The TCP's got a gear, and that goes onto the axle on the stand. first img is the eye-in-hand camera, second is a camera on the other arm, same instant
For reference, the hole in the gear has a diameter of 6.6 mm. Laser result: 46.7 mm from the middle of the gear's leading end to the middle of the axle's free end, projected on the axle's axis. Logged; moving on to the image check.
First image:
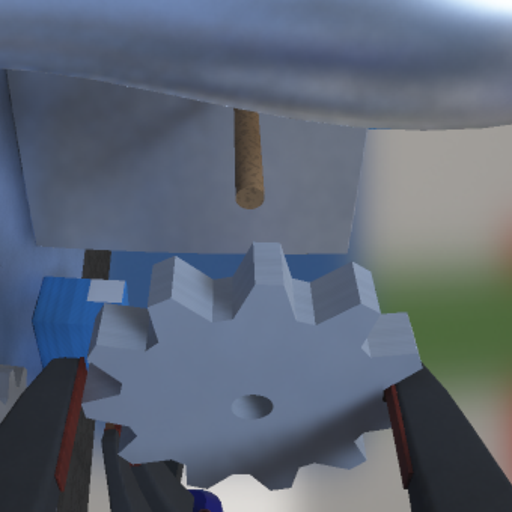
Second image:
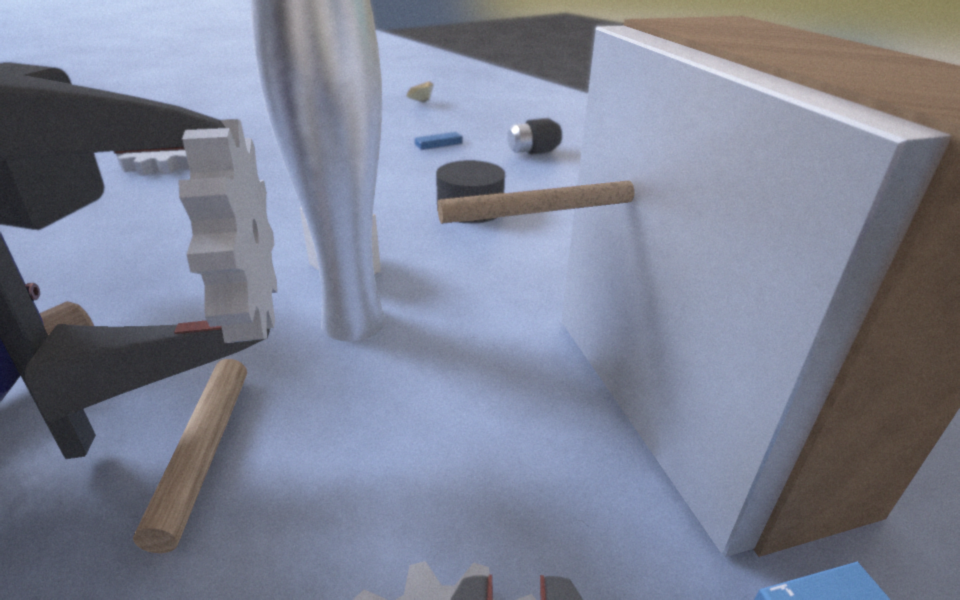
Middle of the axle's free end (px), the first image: (250, 198)
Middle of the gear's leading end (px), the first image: (251, 365)
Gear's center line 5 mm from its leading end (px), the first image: (251, 388)
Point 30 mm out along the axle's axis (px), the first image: (254, 301)
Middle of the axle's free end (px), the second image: (440, 211)
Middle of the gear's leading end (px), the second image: (255, 231)
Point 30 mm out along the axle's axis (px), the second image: (324, 224)
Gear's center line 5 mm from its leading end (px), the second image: (234, 233)
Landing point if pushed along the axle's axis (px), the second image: (438, 211)
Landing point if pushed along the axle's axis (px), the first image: (245, 189)
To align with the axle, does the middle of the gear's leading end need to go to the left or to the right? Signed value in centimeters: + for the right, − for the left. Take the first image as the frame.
0.09
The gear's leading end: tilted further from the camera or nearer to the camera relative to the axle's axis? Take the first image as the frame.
Further
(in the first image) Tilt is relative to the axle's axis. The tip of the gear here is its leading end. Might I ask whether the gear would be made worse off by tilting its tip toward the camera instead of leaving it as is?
No
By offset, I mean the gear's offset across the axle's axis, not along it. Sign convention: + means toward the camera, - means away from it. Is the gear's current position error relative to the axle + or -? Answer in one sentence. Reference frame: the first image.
The error is +.
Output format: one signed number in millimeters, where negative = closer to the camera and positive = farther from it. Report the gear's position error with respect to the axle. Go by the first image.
-2.5
